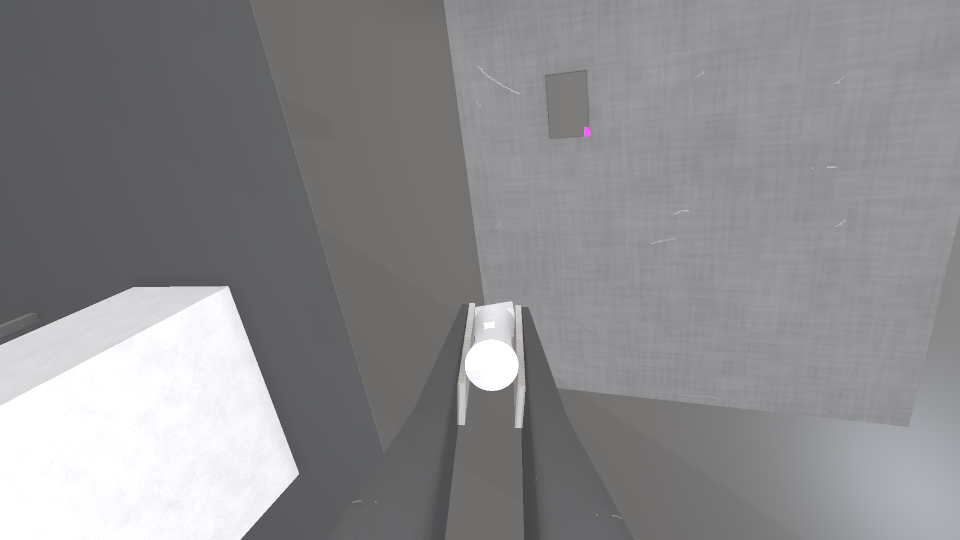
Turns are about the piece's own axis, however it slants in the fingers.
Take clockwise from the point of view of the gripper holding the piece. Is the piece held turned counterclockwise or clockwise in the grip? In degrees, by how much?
counterclockwise, 12°
